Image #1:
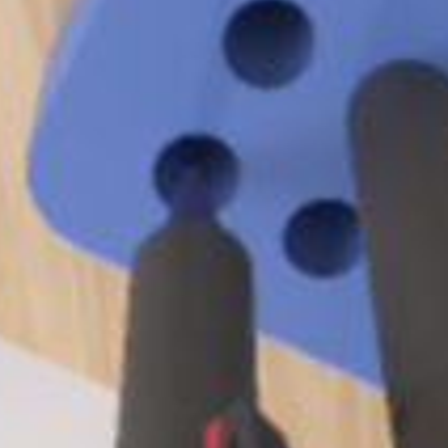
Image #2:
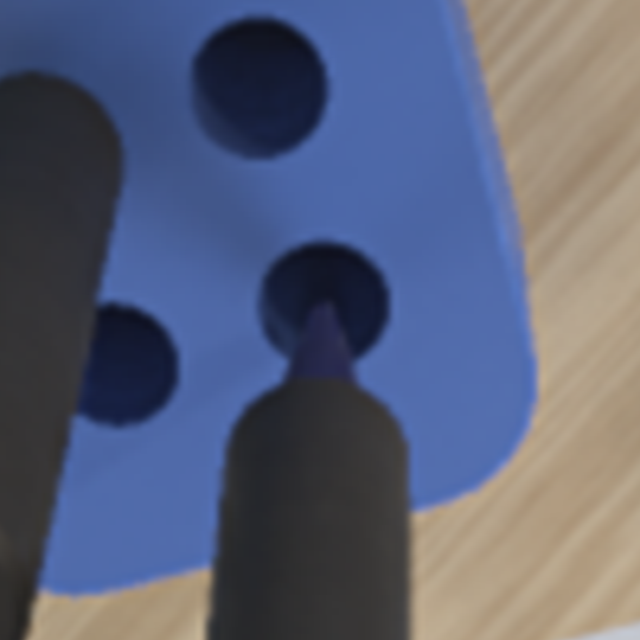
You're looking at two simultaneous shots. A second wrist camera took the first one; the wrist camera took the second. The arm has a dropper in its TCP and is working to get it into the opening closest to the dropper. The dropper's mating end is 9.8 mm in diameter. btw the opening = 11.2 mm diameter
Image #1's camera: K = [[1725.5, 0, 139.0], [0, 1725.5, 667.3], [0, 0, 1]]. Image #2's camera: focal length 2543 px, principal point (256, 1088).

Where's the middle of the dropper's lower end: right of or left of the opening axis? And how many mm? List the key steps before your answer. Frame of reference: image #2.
Tip at (323, 314), opening at (323, 306)
Gap along the axis ≈ 0.2 mm
Pushed straight in, it lands at (323, 313)
Its miss has a component of 0.2 px left
Scale that way ≈ 12.05 px/mm
Offset = 0.2 / 12.05 = 0.0 mm
Final answer: 0.0 mm
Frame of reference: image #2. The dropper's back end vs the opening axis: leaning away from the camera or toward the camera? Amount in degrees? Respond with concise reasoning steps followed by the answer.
Tip at (323, 314)
50 mm back along its center line: (310, 609)
If it were straight, that would be at (312, 610)
The difference has a component of 0.1 px toward the camera
At about 13.13 px/mm, that's 0.1 / 13.13 = 0.0 mm
Its back end leans asin(0.0 / 50) = 0° that way
Final answer: 0°
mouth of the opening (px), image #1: (196, 175)
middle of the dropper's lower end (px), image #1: (193, 173)
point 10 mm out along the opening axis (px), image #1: (196, 210)
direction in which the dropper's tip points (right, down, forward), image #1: [0.03, -0.63, 0.77]
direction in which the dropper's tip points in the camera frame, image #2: [0.04, -0.64, 0.77]
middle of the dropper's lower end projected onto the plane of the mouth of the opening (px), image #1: (193, 172)
